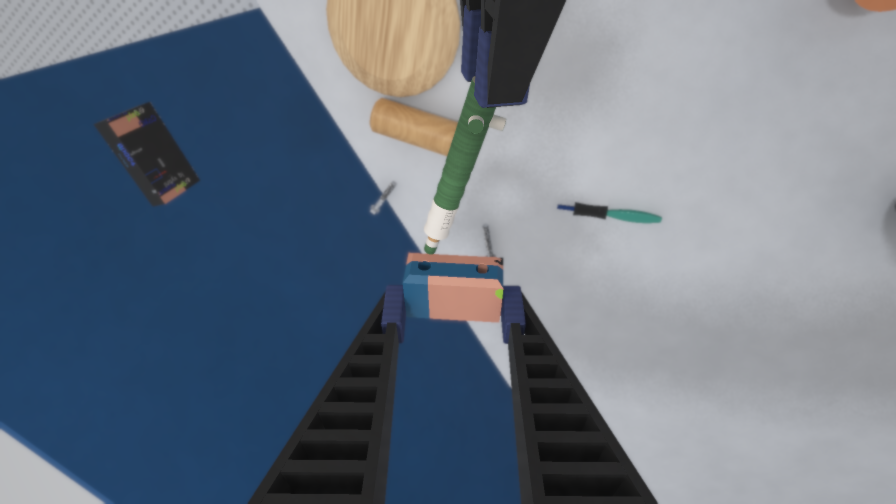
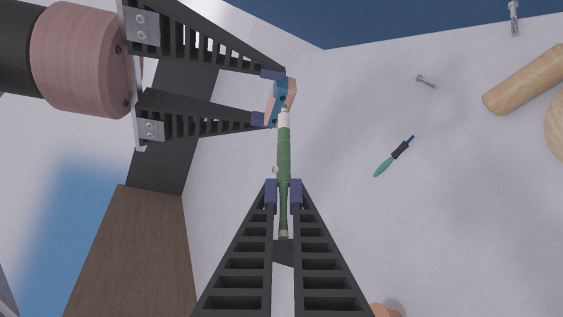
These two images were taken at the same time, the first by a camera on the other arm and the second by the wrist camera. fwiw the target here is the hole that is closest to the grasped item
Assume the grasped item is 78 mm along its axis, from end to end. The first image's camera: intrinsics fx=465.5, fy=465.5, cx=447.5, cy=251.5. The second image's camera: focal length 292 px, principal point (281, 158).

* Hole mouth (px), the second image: (283, 98)
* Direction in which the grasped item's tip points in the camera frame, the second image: [0.01, -0.86, 0.52]

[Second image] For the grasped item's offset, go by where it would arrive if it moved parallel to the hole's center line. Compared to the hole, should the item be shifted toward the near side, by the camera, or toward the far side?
Toward the near side, 1.9 mm.

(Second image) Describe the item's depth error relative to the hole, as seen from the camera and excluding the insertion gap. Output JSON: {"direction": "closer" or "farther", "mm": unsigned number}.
{"direction": "farther", "mm": 1.9}
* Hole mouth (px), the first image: (424, 265)
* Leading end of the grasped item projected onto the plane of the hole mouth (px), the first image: (430, 263)

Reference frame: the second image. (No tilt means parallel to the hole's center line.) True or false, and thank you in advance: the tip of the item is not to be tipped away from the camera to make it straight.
False

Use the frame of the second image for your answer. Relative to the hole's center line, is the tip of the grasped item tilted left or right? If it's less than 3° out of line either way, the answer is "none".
none
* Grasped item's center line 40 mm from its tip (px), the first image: (471, 129)
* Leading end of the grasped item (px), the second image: (284, 106)
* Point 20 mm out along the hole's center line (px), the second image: (283, 117)
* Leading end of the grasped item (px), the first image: (429, 250)
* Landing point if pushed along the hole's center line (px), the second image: (283, 101)
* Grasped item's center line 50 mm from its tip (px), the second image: (283, 182)
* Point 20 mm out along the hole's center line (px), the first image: (421, 214)

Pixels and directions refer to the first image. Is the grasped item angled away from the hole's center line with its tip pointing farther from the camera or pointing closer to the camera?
Closer

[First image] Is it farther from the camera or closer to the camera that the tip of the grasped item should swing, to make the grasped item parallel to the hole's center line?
Farther
